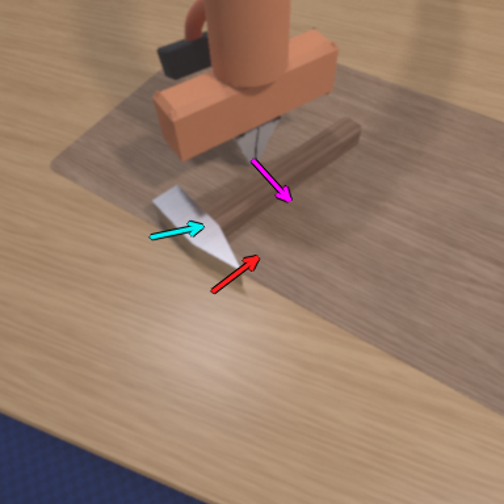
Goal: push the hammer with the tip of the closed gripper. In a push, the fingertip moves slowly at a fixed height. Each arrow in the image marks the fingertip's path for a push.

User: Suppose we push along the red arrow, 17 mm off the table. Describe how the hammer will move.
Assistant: It slides, and turns counterclockwise by about 20° (seen from above).
